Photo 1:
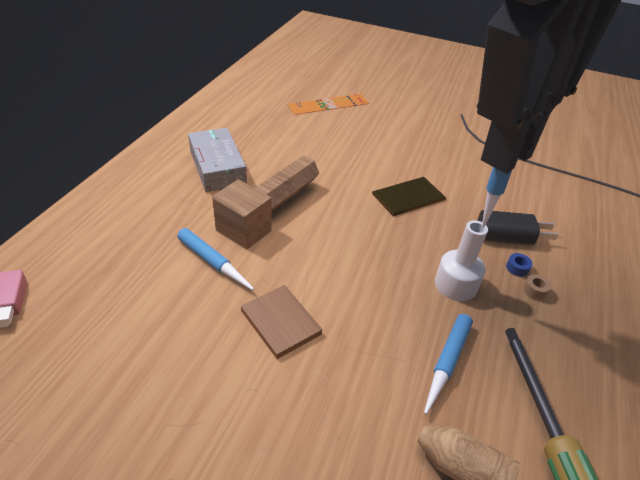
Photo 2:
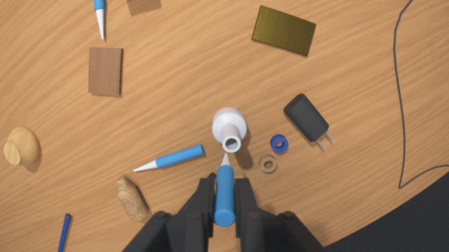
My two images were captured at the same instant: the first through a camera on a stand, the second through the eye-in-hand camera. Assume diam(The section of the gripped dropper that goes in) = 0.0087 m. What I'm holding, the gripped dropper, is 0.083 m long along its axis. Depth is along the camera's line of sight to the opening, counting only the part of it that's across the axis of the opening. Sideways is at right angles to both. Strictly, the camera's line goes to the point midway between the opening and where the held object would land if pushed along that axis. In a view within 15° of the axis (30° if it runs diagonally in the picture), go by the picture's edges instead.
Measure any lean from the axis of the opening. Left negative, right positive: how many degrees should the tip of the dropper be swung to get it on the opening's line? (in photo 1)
-1.7°
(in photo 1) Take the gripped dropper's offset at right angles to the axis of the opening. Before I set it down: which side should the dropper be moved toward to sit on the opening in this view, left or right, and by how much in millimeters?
Left, 3 millimeters
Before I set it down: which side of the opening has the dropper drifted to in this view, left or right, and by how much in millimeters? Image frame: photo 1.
Right, 3 millimeters
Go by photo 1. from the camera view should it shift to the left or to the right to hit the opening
to the left
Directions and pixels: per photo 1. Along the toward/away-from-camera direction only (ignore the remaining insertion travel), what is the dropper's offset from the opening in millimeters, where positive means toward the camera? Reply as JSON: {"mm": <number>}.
{"mm": 6}
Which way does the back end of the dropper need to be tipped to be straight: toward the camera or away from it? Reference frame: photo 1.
The back end needs to be tipped away from the camera.
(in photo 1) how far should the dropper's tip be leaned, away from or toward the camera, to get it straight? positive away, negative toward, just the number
-2.0°
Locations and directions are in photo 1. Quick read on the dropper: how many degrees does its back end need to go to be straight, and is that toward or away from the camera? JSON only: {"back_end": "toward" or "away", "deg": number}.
{"back_end": "away", "deg": 2.0}
